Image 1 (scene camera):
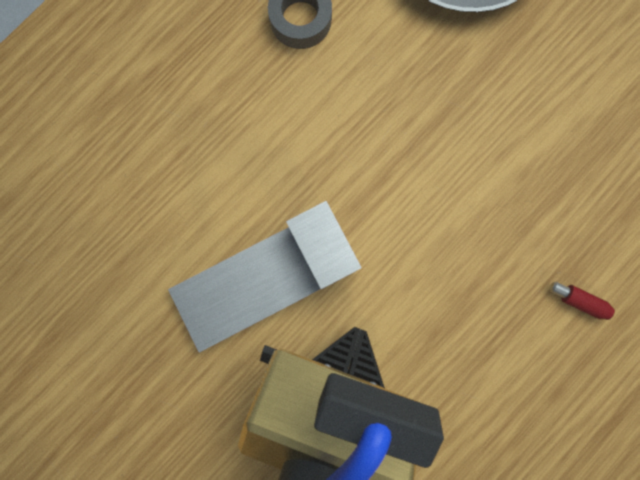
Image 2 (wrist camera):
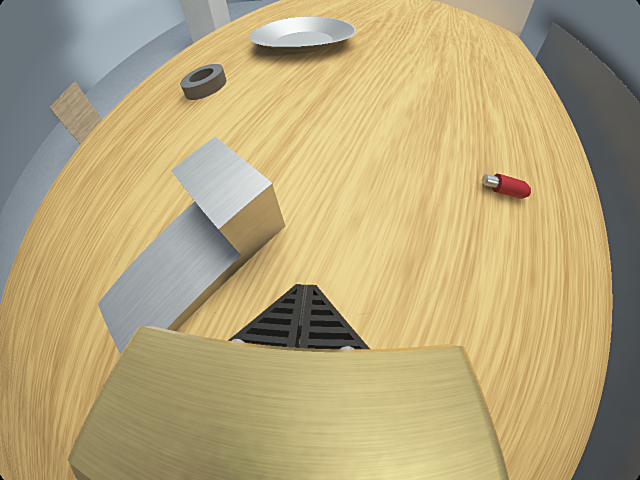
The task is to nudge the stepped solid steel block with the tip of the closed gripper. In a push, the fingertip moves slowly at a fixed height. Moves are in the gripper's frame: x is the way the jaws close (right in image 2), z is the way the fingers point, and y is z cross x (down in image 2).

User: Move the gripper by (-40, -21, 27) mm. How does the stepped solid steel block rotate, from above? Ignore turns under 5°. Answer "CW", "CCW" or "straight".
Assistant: CCW

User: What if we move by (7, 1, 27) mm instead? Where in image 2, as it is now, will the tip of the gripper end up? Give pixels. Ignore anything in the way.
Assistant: (321, 263)
